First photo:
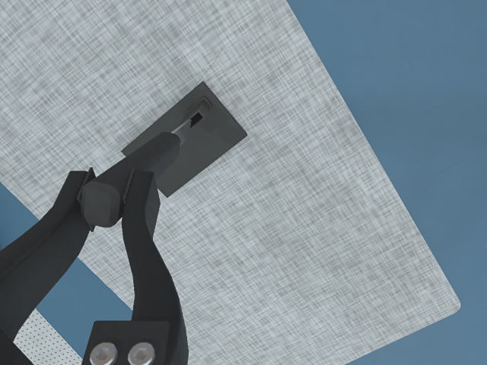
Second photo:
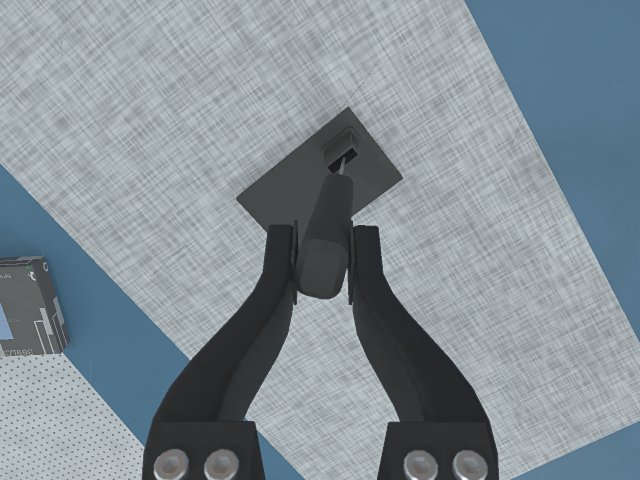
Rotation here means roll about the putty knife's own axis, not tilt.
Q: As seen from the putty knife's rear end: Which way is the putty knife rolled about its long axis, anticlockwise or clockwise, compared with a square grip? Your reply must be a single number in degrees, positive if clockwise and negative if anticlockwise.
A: 12

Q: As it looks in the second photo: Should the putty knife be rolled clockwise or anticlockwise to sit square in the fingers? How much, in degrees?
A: Anticlockwise, 12 degrees

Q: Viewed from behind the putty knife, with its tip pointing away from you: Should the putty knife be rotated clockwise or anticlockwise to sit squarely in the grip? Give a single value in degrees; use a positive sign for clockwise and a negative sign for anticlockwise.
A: -12

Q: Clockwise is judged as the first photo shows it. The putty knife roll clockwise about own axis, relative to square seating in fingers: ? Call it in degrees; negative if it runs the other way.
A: 12

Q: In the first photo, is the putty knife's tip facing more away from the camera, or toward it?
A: Away
